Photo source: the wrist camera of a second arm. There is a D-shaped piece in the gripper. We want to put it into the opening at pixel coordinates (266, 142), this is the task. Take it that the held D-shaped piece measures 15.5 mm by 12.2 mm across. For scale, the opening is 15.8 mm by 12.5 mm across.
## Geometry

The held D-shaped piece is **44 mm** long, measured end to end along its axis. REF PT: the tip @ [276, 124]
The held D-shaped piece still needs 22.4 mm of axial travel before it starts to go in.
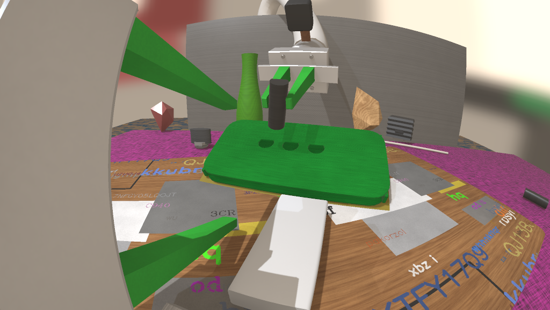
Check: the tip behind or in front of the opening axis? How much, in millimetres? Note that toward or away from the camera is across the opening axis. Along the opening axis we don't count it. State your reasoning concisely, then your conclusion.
Tip at [276, 124], opening at [266, 142]
Gap along the axis ≈ 22.4 mm
Pushed straight in, it lands at [278, 142]
Its miss has a component of 2.8 px toward the viewer
Scale that way ≈ 0.66 px/mm
Offset = 2.8 / 0.66 = 4.2 mm
Answer: 4.2 mm in front
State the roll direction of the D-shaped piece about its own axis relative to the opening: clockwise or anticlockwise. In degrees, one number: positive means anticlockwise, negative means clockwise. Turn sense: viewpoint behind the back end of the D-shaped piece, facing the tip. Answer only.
14
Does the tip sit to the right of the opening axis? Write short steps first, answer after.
Tip at [276, 124], opening at [266, 142]
Gap along the axis ≈ 22.4 mm
Pushed straight in, it lands at [278, 142]
Its miss has a component of 12.5 px to the right
Scale that way ≈ 1.0 px/mm
Offset = 12.5 / 1.0 = 12.5 mm
Answer: Yes
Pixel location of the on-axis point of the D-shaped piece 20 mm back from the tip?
[277, 106]
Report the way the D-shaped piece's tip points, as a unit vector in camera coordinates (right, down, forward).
[-0.05, 0.71, 0.70]
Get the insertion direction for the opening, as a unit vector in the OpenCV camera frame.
[0.12, 0.70, 0.70]
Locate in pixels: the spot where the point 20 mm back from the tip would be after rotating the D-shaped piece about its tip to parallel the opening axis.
[273, 106]
